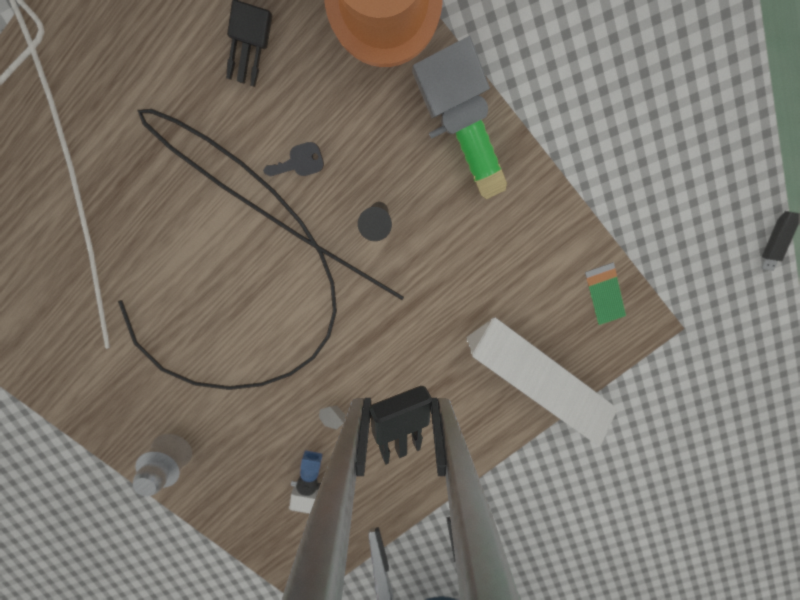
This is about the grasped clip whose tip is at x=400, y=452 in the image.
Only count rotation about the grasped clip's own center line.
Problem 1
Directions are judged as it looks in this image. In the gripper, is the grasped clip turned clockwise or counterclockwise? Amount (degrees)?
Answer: 24.0° counterclockwise
